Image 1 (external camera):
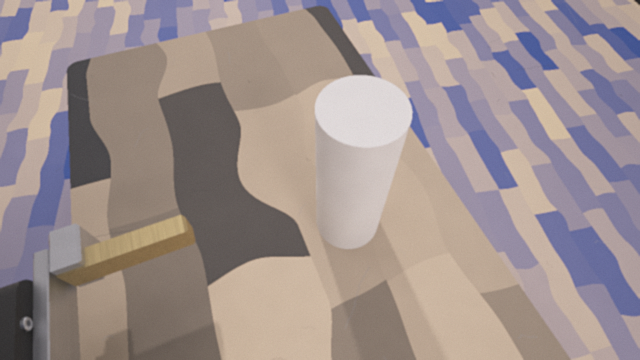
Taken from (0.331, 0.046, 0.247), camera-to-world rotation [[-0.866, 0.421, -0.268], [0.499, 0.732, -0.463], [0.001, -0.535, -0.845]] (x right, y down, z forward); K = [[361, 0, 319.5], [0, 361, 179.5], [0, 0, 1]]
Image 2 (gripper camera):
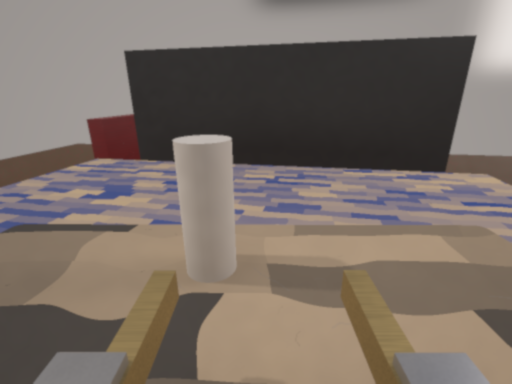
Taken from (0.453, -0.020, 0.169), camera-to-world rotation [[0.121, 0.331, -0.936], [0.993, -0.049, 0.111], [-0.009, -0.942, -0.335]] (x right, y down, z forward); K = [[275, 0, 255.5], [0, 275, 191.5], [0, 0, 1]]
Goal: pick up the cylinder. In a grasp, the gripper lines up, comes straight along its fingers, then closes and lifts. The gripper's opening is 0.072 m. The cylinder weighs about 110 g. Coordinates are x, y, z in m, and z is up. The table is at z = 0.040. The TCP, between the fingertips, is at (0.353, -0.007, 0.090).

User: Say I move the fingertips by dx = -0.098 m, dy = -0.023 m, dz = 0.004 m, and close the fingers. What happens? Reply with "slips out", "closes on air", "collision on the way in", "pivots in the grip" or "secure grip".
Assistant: secure grip

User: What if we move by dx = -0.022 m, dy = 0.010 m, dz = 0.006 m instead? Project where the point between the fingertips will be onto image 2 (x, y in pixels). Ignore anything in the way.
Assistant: (273, 243)

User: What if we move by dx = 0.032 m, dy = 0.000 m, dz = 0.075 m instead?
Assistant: (276, 109)
